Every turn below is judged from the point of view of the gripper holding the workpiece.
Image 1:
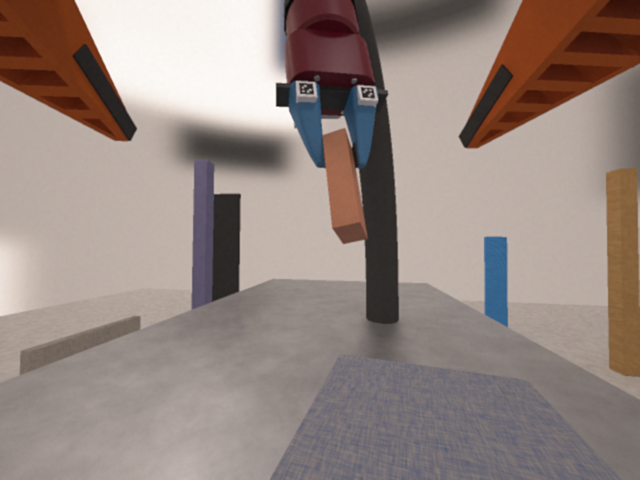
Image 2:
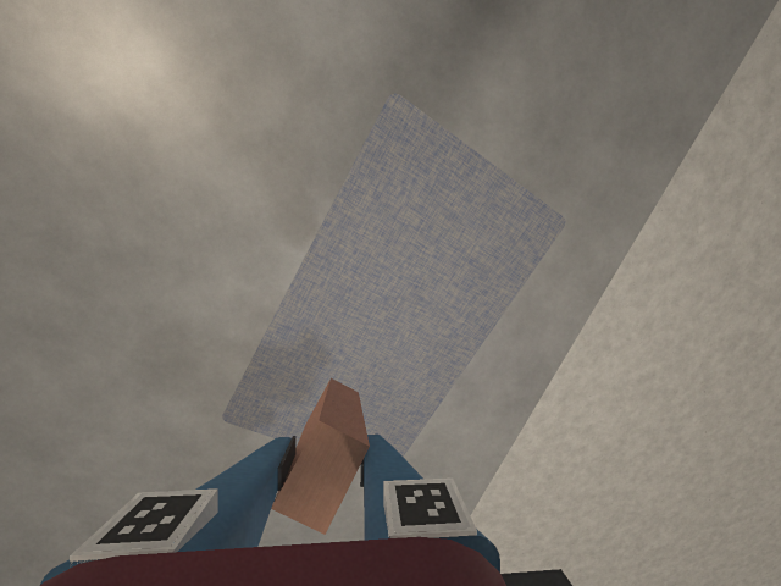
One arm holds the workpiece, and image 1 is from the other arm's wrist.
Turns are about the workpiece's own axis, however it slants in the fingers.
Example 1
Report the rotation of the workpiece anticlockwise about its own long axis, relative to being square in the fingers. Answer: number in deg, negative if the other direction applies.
-28
